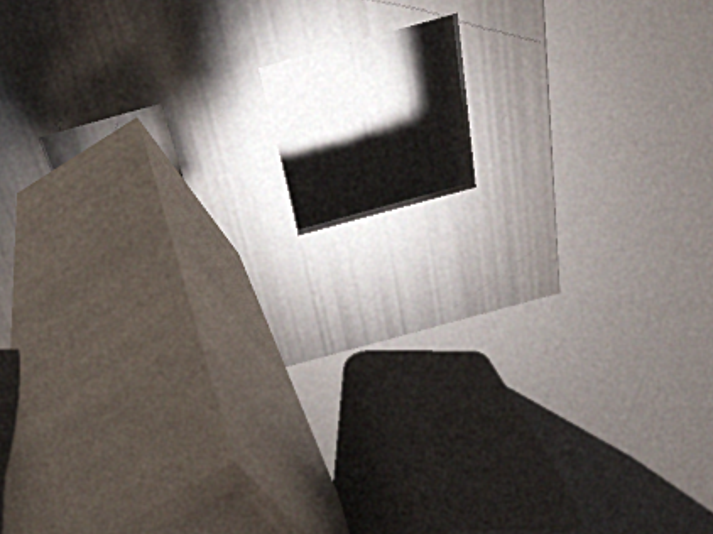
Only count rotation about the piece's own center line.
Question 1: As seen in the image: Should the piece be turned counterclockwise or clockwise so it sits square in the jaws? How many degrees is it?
31° clockwise
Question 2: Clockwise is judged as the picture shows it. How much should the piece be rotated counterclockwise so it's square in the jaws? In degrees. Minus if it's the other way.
-31
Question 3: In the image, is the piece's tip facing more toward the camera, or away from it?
away
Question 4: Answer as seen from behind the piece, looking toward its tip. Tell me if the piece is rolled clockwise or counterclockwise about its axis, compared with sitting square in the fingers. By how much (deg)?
31° counterclockwise
